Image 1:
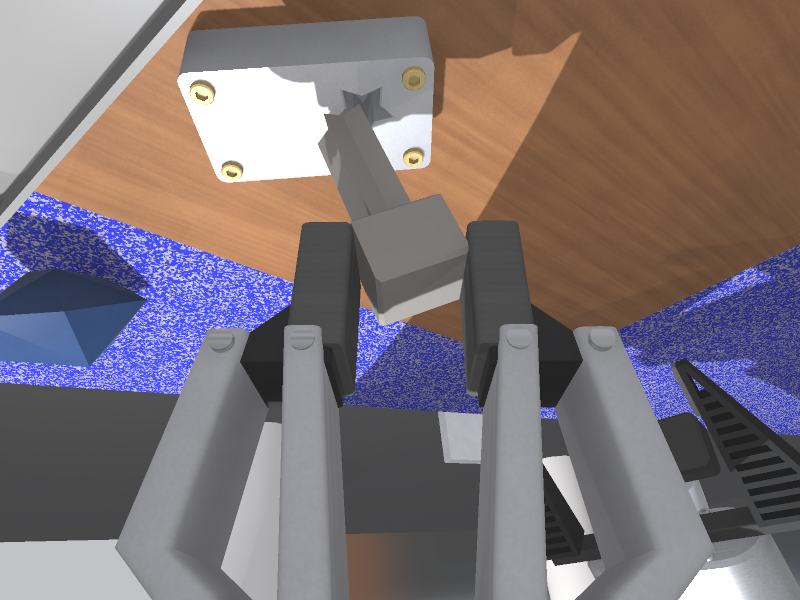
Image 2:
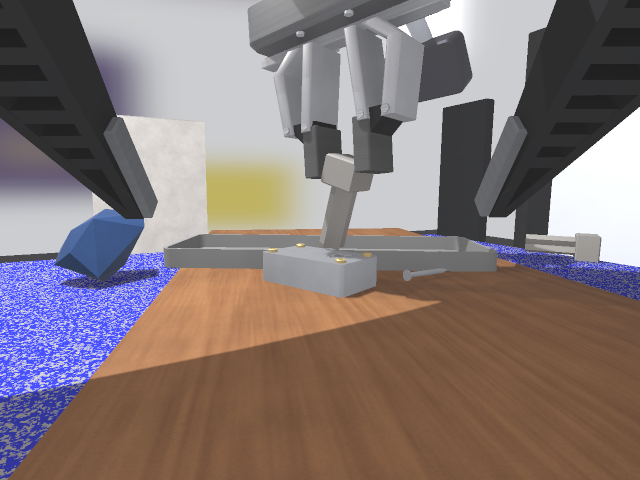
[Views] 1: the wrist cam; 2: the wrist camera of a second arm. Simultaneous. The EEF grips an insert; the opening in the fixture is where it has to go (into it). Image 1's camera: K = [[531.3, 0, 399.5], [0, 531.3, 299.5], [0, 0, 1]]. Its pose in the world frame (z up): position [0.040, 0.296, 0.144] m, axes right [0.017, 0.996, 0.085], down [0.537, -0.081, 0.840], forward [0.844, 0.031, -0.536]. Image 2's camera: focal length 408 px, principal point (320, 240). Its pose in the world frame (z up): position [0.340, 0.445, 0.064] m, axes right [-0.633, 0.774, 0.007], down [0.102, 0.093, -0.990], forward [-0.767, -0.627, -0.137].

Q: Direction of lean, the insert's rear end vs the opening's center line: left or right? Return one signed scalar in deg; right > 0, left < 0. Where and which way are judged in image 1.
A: 17
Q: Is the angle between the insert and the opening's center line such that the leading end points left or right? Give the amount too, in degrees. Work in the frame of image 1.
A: Left, 17°
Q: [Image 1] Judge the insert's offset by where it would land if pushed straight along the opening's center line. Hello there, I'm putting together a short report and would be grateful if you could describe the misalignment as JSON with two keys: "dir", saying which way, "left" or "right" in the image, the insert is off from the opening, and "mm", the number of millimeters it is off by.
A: {"dir": "left", "mm": 6}
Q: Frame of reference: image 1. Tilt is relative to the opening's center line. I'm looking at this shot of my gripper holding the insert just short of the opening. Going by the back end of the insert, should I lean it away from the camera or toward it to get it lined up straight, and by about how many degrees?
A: Toward the camera, 2°
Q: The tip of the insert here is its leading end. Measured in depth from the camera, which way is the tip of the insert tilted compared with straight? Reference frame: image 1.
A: Toward the camera
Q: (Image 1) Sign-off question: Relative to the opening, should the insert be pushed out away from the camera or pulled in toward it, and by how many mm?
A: In toward the camera, 1 mm
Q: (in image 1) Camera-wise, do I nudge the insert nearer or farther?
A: nearer
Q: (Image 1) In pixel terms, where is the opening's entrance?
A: (363, 112)
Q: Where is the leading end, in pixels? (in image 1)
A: (344, 128)
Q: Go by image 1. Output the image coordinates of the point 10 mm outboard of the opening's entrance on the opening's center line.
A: (365, 136)
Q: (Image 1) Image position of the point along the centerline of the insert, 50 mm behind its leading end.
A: (413, 269)
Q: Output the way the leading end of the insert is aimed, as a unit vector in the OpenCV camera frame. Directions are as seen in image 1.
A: [-0.37, -0.80, 0.47]
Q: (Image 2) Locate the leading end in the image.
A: (331, 245)
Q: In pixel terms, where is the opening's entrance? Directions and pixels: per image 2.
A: (338, 255)
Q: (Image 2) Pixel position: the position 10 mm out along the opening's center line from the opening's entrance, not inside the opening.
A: (339, 239)
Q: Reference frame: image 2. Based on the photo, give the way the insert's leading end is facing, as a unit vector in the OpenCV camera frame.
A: [-0.20, 0.92, 0.35]
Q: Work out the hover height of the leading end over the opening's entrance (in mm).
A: 6 mm
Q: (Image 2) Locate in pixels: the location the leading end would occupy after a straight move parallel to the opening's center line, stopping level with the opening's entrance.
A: (331, 254)
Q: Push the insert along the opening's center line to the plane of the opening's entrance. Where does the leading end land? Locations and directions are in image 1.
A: (343, 115)
